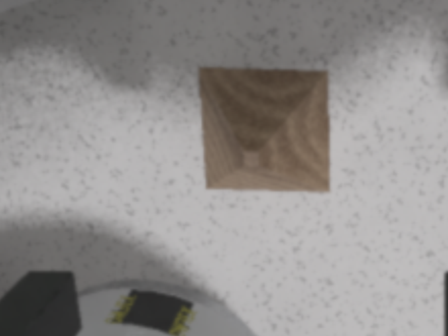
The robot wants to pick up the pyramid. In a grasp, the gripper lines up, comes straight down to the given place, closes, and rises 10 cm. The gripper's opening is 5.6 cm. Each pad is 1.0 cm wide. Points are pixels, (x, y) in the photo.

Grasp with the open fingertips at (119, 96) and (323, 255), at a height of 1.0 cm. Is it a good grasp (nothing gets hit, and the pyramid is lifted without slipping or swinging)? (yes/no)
no
